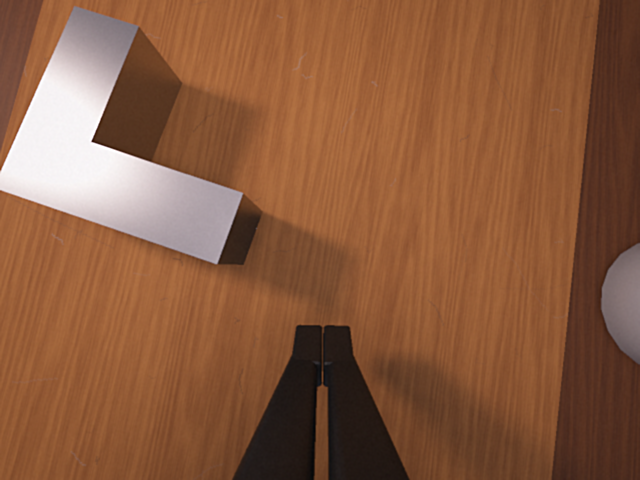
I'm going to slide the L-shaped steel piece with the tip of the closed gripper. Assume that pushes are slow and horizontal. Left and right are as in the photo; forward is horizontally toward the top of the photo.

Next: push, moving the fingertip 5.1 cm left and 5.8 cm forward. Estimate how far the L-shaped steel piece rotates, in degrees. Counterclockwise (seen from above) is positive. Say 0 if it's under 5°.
7
